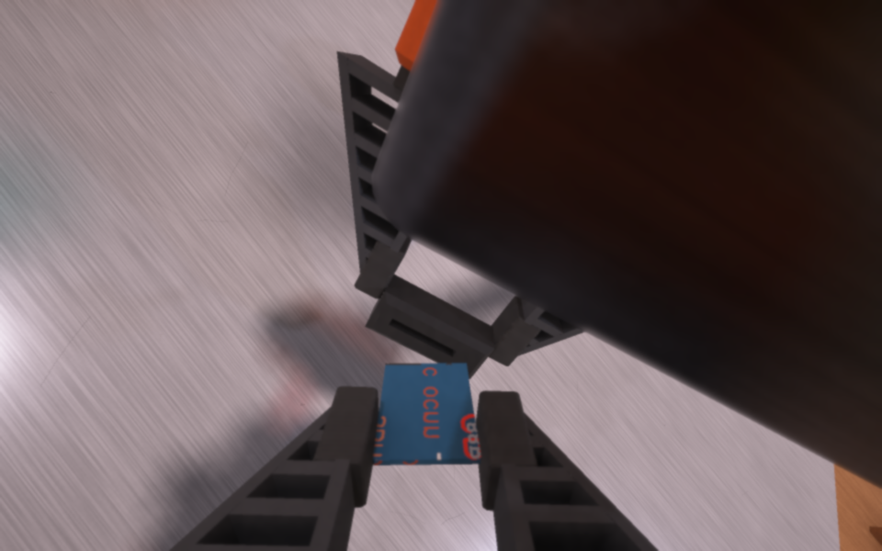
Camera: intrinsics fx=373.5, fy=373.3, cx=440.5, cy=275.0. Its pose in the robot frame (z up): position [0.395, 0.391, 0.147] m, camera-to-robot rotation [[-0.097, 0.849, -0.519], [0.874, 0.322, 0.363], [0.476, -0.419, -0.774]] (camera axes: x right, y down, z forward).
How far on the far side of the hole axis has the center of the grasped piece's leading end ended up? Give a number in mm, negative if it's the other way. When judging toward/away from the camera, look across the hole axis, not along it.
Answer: -2
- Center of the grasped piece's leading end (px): (426, 365)
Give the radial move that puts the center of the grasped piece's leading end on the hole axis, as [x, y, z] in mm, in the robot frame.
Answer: [0.9, -1.8, -2.6]
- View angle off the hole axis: 36 degrees
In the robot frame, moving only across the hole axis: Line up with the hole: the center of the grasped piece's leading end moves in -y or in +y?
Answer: -y
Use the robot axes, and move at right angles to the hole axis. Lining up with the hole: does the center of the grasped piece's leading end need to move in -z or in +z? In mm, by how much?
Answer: -z, 3 mm
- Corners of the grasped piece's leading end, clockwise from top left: (385, 362), (466, 362), (465, 368), (385, 368)
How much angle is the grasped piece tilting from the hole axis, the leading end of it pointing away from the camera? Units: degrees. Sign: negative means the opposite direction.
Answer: 0
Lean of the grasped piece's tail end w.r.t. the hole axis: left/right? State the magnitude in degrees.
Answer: Right, 7 degrees
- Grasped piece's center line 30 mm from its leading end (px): (427, 454)
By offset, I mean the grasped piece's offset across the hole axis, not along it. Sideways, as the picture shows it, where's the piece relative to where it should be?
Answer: Too far right
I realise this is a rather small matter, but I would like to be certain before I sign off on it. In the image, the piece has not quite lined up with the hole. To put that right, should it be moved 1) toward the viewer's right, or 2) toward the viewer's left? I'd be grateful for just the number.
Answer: 2
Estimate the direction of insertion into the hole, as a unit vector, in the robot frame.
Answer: [-0.84, 0.25, -0.47]
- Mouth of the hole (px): (423, 338)
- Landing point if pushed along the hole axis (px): (431, 334)
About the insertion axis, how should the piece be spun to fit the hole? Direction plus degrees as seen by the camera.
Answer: CW 27°
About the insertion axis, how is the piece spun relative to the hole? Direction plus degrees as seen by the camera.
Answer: CCW 27°
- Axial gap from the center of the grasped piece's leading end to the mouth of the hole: 16 mm
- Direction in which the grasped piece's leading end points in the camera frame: [-0.04, -0.46, 0.89]
